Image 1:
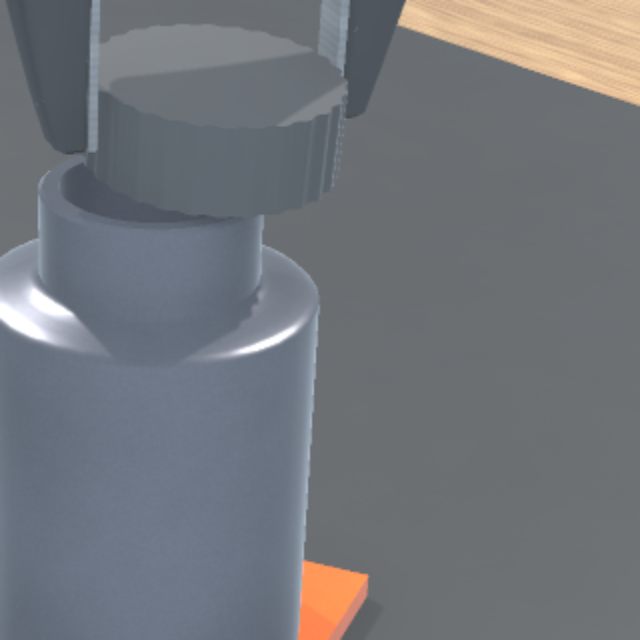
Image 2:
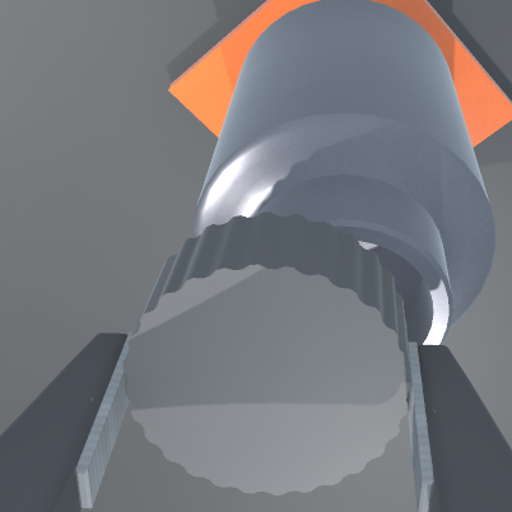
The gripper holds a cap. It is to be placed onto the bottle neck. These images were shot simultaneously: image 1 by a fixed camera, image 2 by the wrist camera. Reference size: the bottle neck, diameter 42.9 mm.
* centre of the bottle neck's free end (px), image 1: x=151, y=186
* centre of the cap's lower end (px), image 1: x=210, y=160
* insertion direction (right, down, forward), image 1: [-0.05, 0.84, 0.54]
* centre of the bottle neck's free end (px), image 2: x=343, y=314
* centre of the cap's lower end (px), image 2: x=277, y=325
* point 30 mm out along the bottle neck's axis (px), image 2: x=341, y=437
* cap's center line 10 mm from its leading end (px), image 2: x=271, y=360
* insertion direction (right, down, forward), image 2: [0.00, -0.46, 0.89]
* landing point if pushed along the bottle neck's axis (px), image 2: x=278, y=313
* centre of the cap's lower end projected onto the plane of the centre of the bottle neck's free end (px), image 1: x=210, y=177

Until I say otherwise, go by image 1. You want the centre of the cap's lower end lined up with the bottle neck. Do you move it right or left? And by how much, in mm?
11 mm left

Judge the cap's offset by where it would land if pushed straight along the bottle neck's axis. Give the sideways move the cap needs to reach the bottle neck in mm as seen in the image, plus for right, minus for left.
-11 mm

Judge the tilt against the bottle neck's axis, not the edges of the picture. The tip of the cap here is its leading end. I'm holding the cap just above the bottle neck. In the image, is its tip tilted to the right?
No

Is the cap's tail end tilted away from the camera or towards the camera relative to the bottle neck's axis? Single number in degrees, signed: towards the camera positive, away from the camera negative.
4

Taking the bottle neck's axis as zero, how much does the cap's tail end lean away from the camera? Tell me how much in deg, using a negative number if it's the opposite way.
-4

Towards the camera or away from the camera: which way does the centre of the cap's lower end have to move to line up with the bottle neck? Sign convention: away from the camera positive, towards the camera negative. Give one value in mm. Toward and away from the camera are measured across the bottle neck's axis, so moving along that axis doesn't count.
-6

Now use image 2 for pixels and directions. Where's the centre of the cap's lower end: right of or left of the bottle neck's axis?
left
